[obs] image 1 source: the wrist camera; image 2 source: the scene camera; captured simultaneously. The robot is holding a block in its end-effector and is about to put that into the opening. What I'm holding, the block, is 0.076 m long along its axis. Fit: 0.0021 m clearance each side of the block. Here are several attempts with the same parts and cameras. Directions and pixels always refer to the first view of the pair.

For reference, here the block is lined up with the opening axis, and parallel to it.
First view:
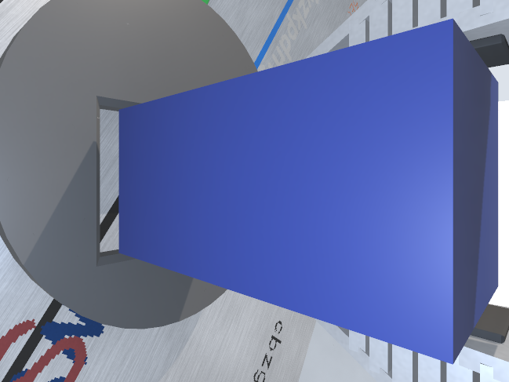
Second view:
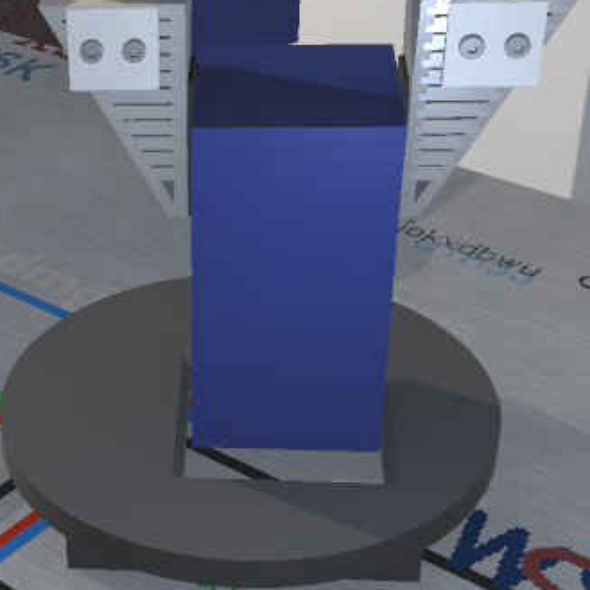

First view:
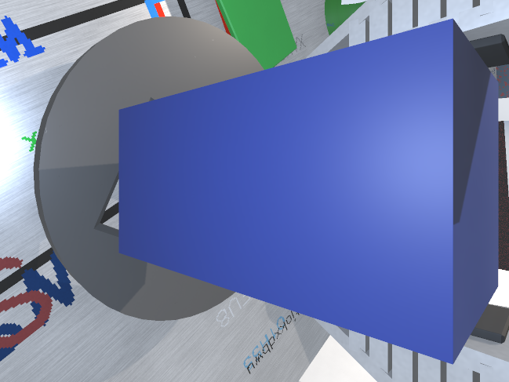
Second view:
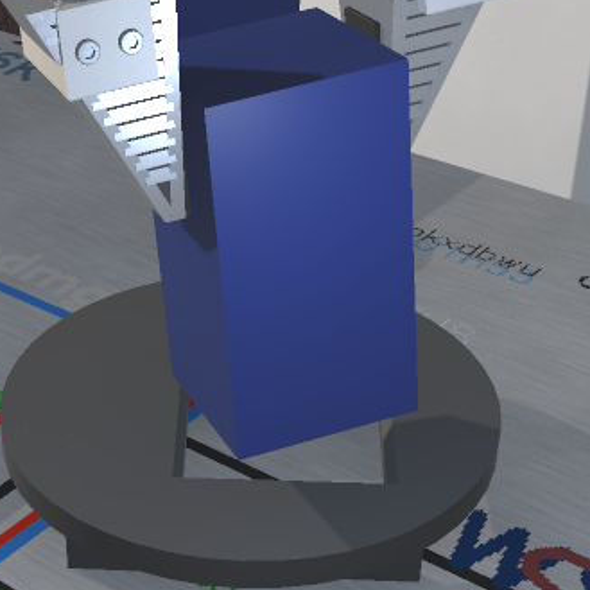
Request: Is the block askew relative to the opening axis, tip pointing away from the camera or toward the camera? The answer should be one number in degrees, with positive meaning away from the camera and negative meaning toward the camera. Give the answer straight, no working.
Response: -5
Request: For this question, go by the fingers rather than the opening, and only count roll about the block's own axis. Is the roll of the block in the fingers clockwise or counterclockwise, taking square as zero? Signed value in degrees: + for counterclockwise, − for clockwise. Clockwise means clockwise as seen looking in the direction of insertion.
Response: 0
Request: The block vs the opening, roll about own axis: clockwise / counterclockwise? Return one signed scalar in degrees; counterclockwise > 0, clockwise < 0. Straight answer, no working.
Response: 23
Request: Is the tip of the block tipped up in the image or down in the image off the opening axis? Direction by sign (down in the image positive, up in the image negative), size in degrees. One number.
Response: 4
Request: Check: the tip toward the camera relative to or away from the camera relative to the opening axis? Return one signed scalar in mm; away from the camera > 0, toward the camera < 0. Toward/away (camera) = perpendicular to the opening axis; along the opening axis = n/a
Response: -11
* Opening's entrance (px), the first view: (177, 187)
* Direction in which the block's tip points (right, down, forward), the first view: [-0.68, 0.00, 0.73]

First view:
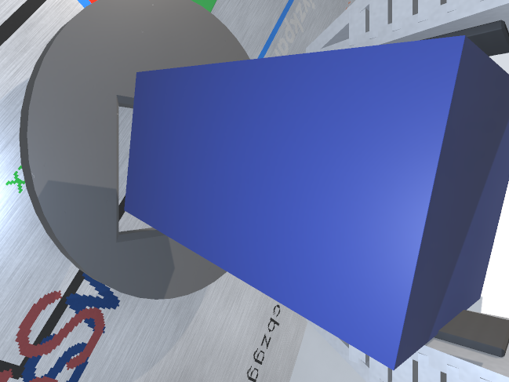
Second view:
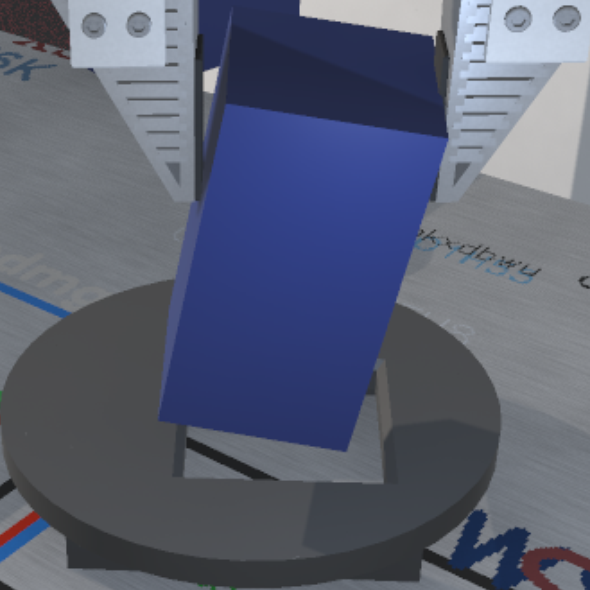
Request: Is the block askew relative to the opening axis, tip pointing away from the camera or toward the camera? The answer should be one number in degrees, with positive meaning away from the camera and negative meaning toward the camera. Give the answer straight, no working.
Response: 5
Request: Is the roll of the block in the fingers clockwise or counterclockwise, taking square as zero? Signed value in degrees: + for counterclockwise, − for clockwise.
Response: 0
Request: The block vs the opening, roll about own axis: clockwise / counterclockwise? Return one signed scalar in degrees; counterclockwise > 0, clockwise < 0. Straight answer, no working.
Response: 0
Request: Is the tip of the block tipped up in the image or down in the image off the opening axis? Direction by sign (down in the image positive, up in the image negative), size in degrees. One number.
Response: -10
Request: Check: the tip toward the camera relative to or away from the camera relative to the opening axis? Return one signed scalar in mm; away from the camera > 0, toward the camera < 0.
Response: -7
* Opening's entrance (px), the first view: (174, 169)
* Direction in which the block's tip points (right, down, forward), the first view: [-0.61, -0.18, 0.77]

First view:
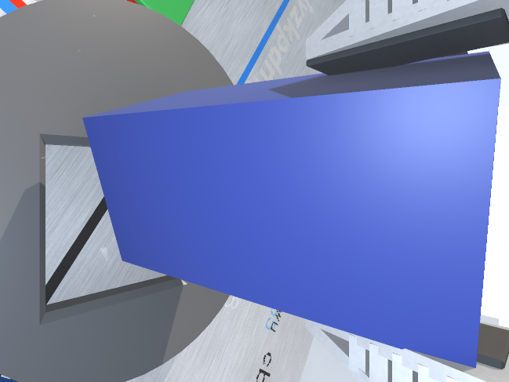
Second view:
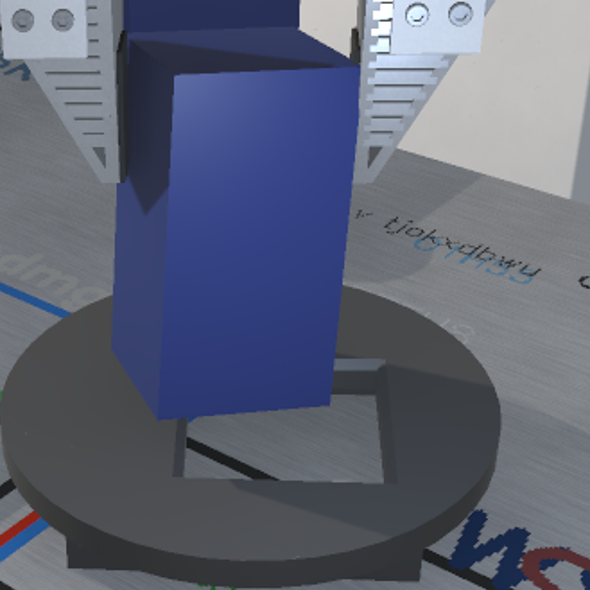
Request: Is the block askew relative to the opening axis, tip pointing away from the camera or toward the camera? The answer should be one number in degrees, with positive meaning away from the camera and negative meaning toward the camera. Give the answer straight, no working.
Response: -10
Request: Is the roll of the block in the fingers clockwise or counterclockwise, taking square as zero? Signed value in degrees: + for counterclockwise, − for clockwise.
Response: 20
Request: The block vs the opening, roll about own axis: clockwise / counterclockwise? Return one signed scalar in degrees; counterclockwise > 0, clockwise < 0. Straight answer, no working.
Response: 19
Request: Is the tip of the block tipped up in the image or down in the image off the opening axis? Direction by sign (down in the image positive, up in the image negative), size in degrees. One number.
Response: -2
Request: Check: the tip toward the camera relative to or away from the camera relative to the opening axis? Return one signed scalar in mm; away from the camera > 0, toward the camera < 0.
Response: 6
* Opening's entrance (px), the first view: (125, 220)
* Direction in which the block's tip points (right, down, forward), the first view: [-0.79, -0.05, 0.61]

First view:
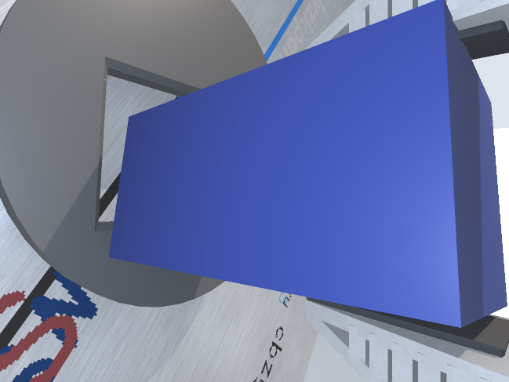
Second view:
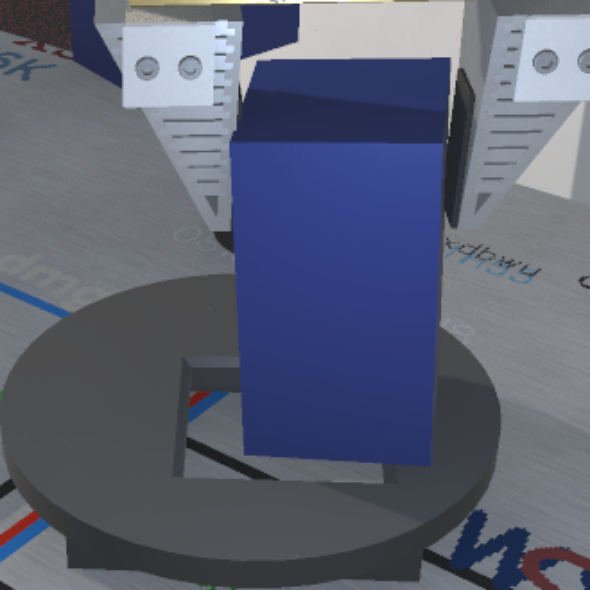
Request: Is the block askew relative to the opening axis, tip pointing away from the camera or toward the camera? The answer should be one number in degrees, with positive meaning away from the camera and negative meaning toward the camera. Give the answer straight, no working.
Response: 0
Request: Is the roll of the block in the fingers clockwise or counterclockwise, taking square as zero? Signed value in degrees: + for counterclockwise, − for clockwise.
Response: -12
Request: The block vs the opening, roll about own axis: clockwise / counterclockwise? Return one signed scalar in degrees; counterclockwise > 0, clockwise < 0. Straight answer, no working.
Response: -7
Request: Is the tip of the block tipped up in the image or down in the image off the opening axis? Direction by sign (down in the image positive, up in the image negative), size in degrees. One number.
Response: 3
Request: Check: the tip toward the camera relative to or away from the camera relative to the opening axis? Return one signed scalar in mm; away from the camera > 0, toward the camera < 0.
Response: 0
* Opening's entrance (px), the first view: (169, 152)
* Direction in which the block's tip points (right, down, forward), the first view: [-0.69, 0.08, 0.72]
